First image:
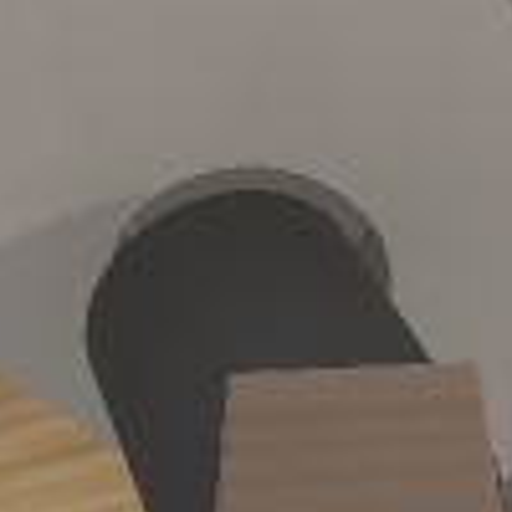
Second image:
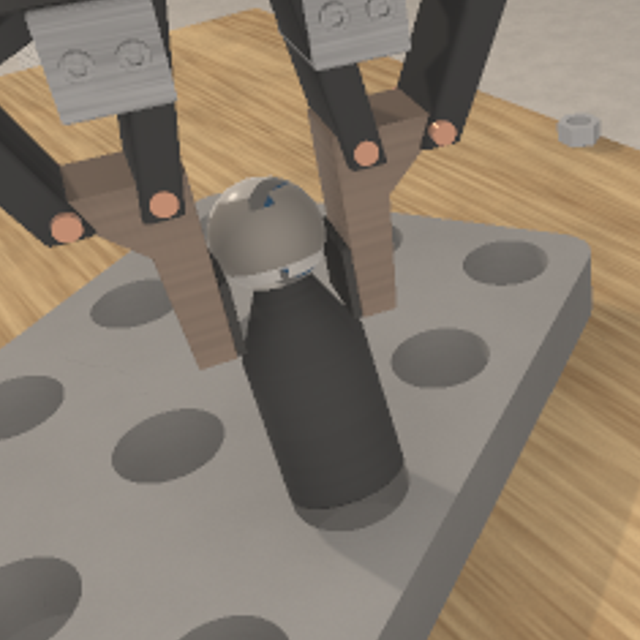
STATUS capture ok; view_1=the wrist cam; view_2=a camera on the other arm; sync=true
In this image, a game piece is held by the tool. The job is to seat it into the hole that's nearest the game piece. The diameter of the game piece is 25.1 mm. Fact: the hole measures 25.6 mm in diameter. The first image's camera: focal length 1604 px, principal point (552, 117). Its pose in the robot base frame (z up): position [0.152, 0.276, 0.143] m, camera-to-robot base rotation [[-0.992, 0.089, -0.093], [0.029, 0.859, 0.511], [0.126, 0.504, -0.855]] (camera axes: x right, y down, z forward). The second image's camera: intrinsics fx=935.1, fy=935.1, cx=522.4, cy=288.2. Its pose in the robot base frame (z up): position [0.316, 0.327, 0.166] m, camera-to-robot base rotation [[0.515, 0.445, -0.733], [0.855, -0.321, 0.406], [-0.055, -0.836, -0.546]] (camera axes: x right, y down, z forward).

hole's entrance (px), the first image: (252, 284)
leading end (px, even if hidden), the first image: (227, 311)
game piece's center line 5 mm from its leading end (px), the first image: (242, 341)
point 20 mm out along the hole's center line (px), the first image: (243, 429)
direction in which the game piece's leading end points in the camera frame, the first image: [-0.44, -0.43, 0.79]
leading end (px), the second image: (347, 477)
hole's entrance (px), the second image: (351, 486)
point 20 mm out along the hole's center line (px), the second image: (336, 416)
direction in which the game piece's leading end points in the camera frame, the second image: [0.23, 0.93, 0.29]
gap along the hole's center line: 0.0048 m
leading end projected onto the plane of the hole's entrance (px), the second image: (351, 493)
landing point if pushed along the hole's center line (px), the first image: (229, 279)
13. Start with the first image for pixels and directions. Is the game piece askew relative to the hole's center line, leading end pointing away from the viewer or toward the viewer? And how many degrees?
away, 5 degrees
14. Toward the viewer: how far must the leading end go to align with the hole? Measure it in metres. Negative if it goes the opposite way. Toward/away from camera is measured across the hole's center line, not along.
-0.0004
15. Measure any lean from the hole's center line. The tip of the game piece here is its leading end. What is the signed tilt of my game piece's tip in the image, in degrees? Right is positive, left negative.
-18°
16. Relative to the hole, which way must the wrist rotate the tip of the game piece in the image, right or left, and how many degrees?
Right, 18 degrees
